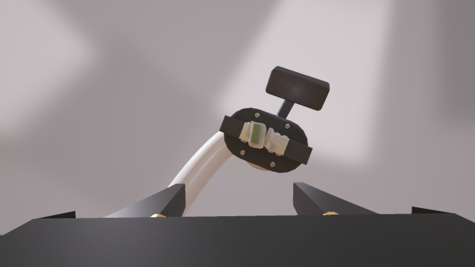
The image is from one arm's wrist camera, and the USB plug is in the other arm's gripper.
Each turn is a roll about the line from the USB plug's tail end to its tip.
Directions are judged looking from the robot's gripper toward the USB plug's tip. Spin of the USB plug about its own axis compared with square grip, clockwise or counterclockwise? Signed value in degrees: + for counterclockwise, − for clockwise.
-11
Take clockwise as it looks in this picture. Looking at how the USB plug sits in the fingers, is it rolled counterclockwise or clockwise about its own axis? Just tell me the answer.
counterclockwise
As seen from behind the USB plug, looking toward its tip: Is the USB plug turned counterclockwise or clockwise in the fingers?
clockwise
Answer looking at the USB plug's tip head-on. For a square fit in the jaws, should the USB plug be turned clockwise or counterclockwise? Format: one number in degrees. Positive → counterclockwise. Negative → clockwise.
-11
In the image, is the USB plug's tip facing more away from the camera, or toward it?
toward
